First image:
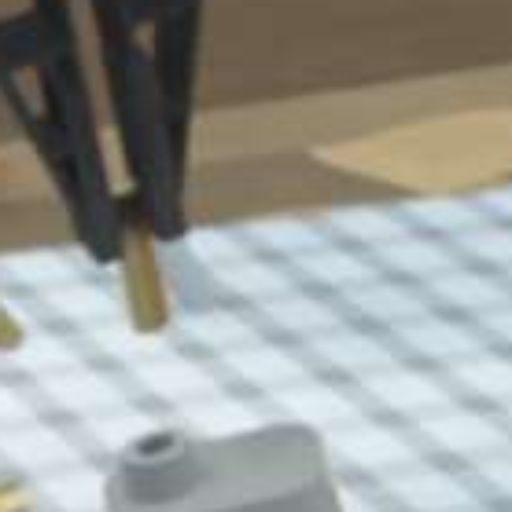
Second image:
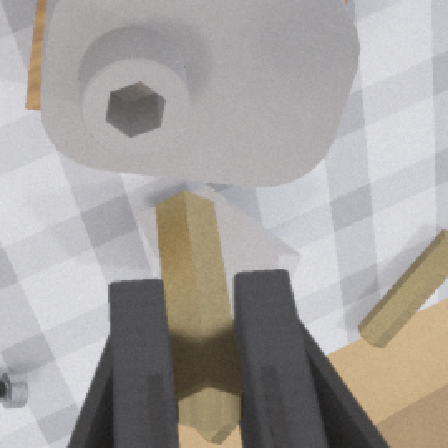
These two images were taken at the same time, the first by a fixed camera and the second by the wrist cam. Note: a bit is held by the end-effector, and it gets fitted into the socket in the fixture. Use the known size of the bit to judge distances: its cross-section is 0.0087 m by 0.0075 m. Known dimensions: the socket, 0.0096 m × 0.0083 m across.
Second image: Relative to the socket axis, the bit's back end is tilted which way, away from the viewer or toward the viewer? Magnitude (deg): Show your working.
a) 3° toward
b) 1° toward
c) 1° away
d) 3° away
If it were straight, the bit would be seen about 36° from end-on
It's seen about 39° from end-on
Its back end leans 39 - 36 = 3° away from the viewer, so its tip points toward the viewer
Answer: d
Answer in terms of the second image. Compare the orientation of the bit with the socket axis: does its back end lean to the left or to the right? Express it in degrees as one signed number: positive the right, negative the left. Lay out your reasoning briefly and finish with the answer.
Tip at (184, 214)
30 mm back along its center line: (206, 388)
If it were straight, that would be at (207, 377)
The difference has a component of 1.9 px to the left
At about 9.25 px/mm, that's 1.9 / 9.25 = 0.2 mm
Its back end leans asin(0.2 / 30) = 0° that way
Answer: 0
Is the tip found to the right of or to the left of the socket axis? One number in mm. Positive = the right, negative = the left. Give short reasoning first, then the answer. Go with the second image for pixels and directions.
Tip at (184, 214), socket at (135, 110)
Gap along the axis ≈ 27.0 mm
Pushed straight in, it lands at (169, 106)
Its miss has a component of 34.0 px to the right
Scale that way ≈ 6.79 px/mm
Offset = 34.0 / 6.79 = 5.0 mm
Answer: 5.0
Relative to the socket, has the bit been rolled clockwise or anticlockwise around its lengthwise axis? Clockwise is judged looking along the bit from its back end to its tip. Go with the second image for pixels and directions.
anticlockwise
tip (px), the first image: (151, 327)
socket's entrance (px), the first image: (154, 445)
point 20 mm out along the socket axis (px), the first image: (135, 364)
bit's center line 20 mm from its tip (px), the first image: (132, 244)
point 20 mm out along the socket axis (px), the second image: (142, 187)
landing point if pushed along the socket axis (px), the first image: (176, 437)
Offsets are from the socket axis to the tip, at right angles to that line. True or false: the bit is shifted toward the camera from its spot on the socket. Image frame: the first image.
False
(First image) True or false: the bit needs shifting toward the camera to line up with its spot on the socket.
True
